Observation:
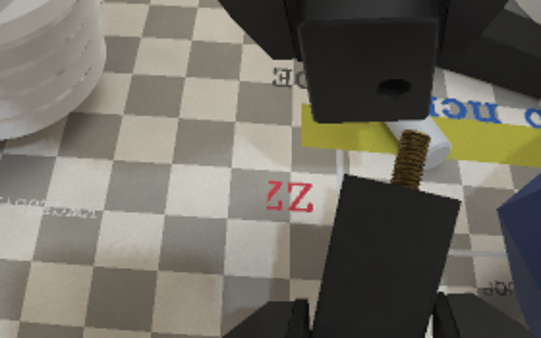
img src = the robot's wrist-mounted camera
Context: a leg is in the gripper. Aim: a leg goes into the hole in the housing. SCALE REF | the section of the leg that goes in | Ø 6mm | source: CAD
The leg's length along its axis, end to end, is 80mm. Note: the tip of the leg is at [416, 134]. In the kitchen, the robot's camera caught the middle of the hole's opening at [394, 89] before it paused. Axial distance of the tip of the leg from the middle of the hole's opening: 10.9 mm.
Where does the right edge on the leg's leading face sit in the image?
[431, 137]

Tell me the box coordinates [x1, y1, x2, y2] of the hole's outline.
[378, 80, 410, 97]

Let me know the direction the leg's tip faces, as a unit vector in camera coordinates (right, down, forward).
[0.24, -0.96, 0.13]

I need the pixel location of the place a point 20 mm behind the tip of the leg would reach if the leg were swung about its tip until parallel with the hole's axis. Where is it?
[423, 232]

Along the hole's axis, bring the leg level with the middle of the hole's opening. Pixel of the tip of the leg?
[412, 86]

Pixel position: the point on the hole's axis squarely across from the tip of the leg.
[397, 136]

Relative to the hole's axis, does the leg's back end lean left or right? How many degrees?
left, 16°

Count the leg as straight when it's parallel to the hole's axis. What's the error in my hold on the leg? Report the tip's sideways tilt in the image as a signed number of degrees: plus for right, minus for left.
16°

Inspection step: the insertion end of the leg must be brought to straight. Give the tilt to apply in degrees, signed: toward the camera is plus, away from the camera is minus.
-14°

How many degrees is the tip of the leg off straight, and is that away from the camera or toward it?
14°, toward the camera
